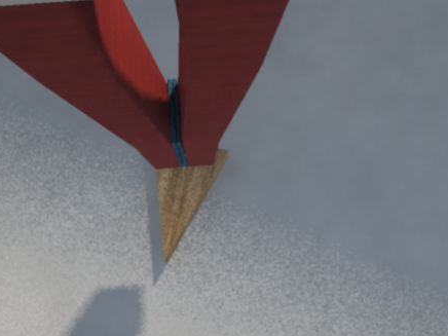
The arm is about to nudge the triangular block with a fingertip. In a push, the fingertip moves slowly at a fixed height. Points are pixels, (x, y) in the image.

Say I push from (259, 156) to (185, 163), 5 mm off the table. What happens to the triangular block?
It slides, and turns counterclockwise by about 45° (seen from above).
